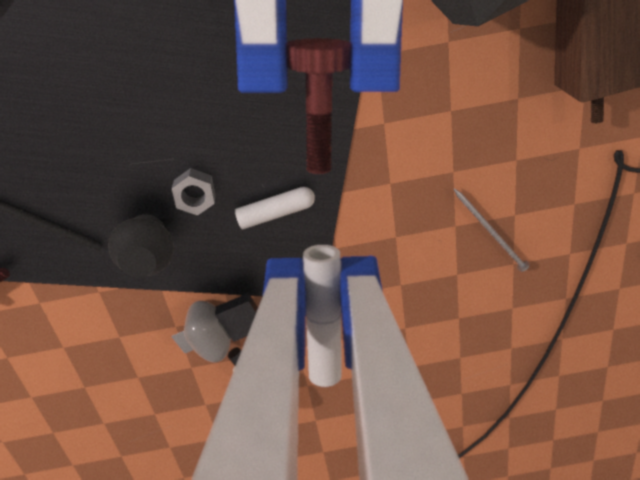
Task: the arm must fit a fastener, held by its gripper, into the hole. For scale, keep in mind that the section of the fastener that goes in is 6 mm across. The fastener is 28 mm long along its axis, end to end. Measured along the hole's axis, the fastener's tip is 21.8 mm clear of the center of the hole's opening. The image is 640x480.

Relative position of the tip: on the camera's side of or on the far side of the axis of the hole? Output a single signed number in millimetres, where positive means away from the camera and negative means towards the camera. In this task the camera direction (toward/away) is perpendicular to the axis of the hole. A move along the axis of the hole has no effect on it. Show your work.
Tip at (319, 169), hole at (321, 253)
Gap along the axis ≈ 21.8 mm
Pushed straight in, it lands at (321, 251)
Its miss has a component of 2.4 px away from the camera
Scale that way ≈ 1.9 px/mm
Offset = 2.4 / 1.9 = 1.3 mm
=> +1.3
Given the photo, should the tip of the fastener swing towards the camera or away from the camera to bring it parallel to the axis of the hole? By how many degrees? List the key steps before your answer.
If it were straight, the fastener would be seen about 70° from end-on
It's seen about 68° from end-on
Its rear end leans 70 - 68 = 2° towards the camera, so its tip points away from the camera
=> 2° towards
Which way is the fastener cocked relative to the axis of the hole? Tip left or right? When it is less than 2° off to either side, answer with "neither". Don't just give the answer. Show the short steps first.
Tip at (319, 169)
20 mm back along its center line: (318, 84)
If it were straight, that would be at (316, 83)
The difference has a component of 2.5 px right
At about 4.57 px/mm, that's 2.5 / 4.57 = 0.5 mm
Its rear end leans asin(0.5 / 20) = 1° that way, so its tip points left
=> neither
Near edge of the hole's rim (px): (321, 259)
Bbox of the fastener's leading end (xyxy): [306, 165, 331, 174]
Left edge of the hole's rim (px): (308, 253)
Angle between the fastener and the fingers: 12°
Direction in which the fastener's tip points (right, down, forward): [0.00, 0.88, 0.48]
